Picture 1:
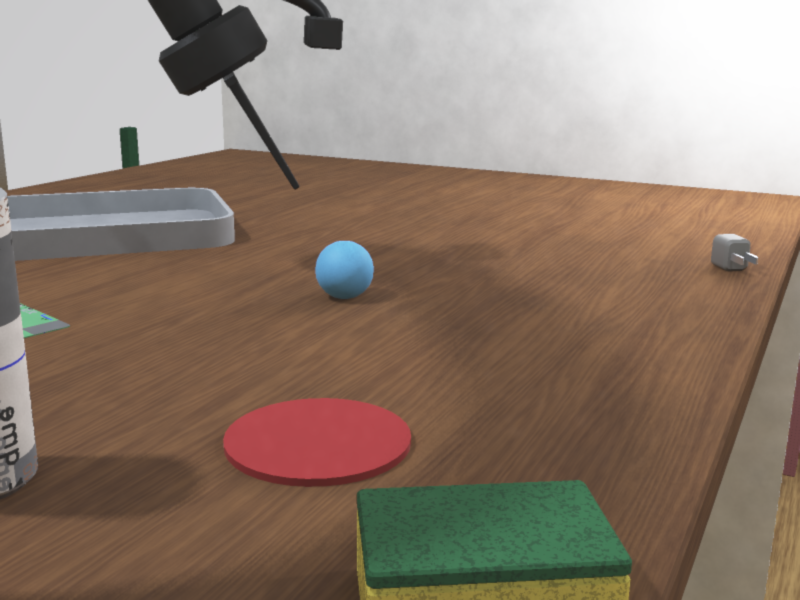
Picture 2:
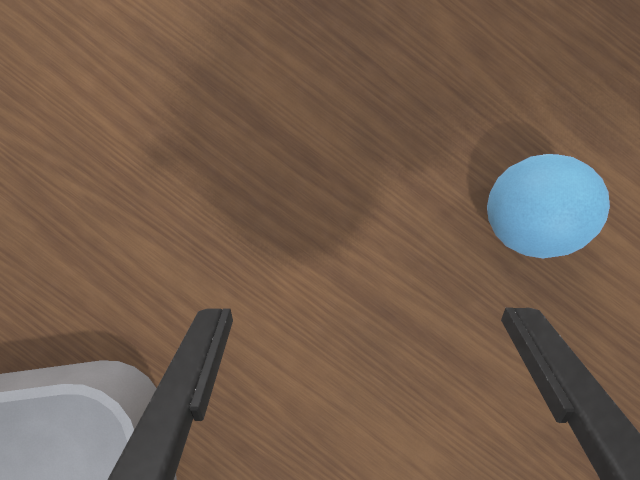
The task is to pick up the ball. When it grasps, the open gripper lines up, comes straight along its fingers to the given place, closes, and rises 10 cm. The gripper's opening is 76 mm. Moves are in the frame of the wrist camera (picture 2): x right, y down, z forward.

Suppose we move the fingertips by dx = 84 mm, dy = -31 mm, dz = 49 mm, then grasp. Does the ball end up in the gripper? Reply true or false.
true
